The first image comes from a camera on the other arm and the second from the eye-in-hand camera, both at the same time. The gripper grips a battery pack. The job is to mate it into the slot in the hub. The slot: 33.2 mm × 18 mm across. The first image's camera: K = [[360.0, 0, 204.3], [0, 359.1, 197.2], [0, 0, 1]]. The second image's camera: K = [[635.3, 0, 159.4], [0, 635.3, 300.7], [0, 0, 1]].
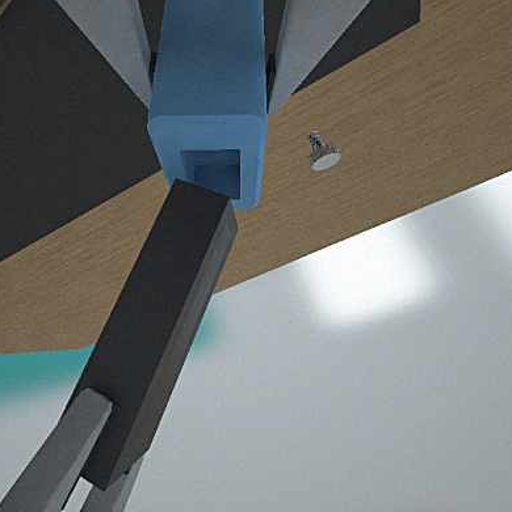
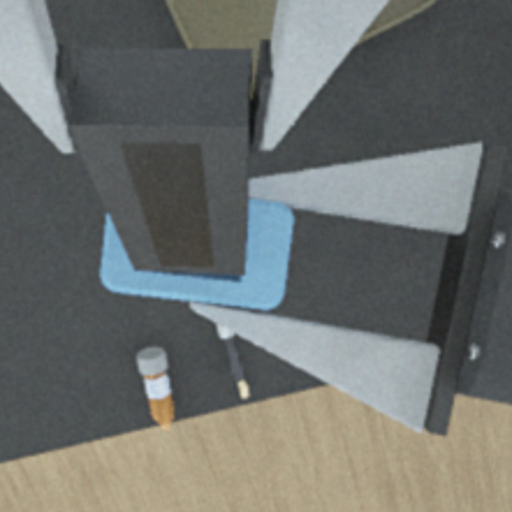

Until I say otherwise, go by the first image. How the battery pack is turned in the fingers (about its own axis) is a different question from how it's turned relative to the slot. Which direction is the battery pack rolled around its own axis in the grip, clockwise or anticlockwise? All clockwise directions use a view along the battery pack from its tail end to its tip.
Clockwise
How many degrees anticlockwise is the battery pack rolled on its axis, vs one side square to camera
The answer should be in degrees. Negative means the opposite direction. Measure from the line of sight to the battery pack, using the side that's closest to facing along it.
16
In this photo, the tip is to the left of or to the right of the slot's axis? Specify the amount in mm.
0 mm
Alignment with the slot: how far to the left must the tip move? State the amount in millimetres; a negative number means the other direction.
0
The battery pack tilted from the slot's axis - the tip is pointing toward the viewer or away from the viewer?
Toward
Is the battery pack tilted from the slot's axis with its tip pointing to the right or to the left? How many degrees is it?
20° right
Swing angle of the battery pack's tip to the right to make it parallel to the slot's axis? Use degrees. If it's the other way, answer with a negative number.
-20
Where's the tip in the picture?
[210, 205]
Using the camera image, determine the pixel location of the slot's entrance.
[213, 177]
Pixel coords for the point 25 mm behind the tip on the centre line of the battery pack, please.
[178, 279]
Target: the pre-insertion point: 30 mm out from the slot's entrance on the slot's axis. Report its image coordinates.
[209, 265]
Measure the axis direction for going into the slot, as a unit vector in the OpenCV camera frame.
[0.05, -0.90, 0.44]
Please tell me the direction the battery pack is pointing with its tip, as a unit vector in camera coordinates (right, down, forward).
[0.39, -0.88, 0.27]
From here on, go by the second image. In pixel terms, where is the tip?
[191, 245]
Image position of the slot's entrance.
[191, 247]
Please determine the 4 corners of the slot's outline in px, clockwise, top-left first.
[140, 212], [248, 224], [241, 283], [134, 270]
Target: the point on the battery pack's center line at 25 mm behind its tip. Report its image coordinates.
[183, 207]
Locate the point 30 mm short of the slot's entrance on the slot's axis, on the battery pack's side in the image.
[191, 245]
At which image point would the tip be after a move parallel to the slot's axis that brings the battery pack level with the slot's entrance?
[191, 246]
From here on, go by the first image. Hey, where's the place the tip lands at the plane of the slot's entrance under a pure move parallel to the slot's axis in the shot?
[212, 177]
